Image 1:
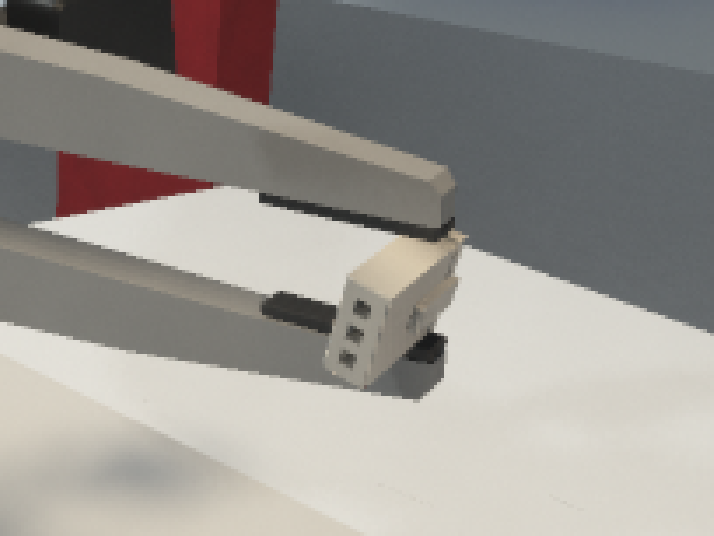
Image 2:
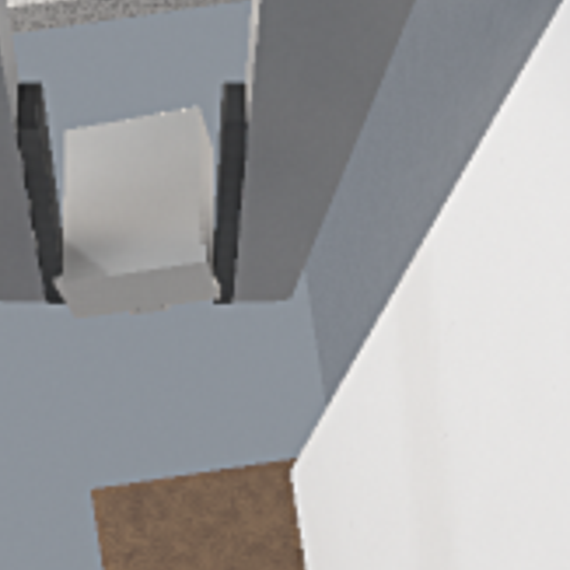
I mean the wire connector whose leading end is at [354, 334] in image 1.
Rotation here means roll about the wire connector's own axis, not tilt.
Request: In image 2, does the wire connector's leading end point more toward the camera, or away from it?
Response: Away

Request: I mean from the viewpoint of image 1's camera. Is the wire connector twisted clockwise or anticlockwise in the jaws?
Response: Clockwise

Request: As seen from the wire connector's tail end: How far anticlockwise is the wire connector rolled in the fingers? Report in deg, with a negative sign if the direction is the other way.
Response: 14
